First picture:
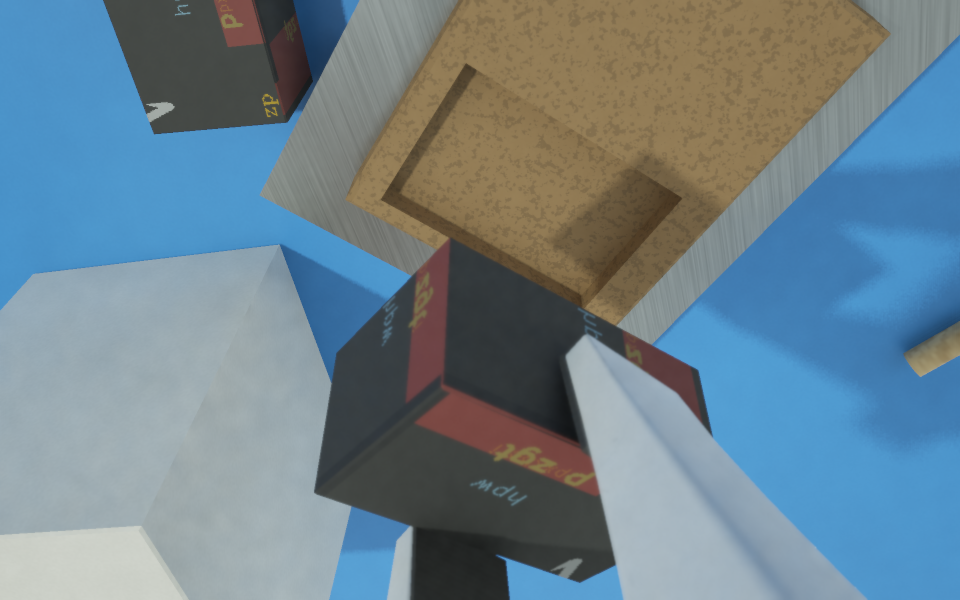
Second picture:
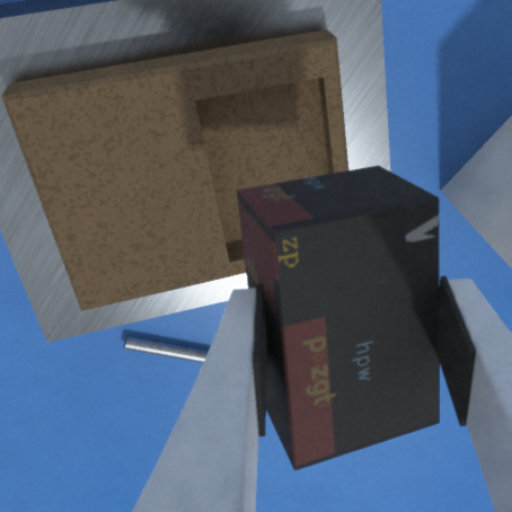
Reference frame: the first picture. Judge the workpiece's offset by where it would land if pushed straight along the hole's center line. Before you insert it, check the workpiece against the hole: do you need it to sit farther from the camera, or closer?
Farther

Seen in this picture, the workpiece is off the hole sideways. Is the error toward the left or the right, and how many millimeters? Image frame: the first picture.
Toward the left, 1 mm

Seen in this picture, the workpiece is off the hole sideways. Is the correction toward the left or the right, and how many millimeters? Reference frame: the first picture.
Toward the right, 1 mm

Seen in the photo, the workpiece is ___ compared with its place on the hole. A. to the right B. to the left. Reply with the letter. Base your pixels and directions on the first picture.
B

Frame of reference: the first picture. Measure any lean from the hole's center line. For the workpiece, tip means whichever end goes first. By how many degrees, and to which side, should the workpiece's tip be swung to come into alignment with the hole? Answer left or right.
3 degrees, right

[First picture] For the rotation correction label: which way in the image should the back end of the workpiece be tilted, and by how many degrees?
Left, 3°

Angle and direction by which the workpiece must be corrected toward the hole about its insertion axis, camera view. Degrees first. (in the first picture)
5° counterclockwise

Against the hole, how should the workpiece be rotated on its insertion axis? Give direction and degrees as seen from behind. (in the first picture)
Anticlockwise 5°

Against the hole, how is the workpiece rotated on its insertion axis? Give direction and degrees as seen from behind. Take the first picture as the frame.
Clockwise 5°

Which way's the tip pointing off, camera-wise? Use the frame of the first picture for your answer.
Toward the camera.
